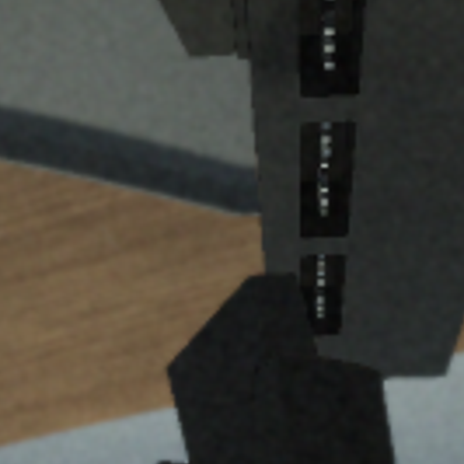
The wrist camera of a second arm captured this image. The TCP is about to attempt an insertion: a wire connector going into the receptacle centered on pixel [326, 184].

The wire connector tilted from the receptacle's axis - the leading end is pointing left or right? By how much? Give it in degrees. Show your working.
Leading end at [225, 321]
10 mm back along its center line: [249, 417]
If it were straight, that would be at [231, 417]
The difference has a component of 18.0 px right
At about 10.63 px/mm, that's 18.0 / 10.63 = 1.7 mm
Its tail end leans asin(1.7 / 10) = 10° that way, so its leading end points left
Answer: 10° left
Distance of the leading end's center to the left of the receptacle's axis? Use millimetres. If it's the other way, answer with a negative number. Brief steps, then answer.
Leading end at [225, 321], receptacle at [326, 184]
Gap along the axis ≈ 14.6 mm
Pushed straight in, it lands at [218, 194]
Its miss has a component of 108.4 px left
Scale that way ≈ 10.08 px/mm
Offset = 108.4 / 10.08 = 10.8 mm
Answer: +10.8
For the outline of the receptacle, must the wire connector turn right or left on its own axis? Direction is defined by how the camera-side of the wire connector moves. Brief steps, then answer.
Across its leading end, its midline runs from [201, 324] to [249, 320]
Matched to the receptacle, that would run from [200, 327] to [251, 316]
So it's rolled about 24° right
Answer: Left
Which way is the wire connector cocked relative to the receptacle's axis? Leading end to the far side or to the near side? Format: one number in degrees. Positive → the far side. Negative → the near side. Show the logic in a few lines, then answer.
If it were straight, the wire connector would be seen about 66° from end-on
It's seen about 71° from end-on
Its tail end leans 71 - 66 = 5° to the far side, so its leading end points to the near side
Answer: -5
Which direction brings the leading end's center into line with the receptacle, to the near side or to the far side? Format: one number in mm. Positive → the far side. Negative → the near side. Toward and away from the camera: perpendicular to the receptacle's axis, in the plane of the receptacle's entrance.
-0.5
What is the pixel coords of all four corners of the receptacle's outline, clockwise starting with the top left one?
[299, 123], [357, 120], [348, 236], [299, 238]
